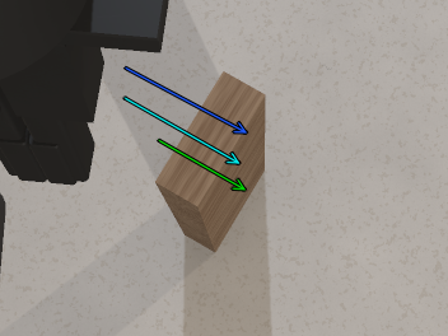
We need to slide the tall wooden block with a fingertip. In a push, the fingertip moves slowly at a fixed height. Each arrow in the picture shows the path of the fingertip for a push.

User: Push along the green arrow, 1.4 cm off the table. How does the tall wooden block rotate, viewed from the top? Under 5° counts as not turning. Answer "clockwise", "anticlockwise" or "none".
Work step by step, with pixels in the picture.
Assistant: The push goes from [159, 140] to [244, 189].
In the picture, it goes mostly right.
The center of mass is at [218, 175]. Projected to the push's height, it's at [223, 195].
The push's line passes above the center of mass.
Pushing right, above the center of mass, turns it clockwise.
Answer: clockwise
